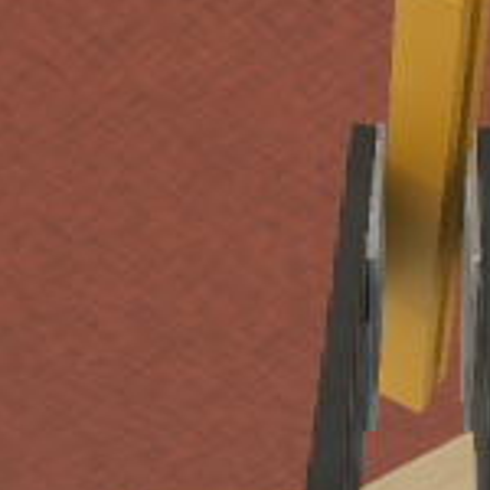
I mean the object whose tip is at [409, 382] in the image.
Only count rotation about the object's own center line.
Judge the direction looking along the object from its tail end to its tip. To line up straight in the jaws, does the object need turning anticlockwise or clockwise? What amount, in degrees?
28° anticlockwise
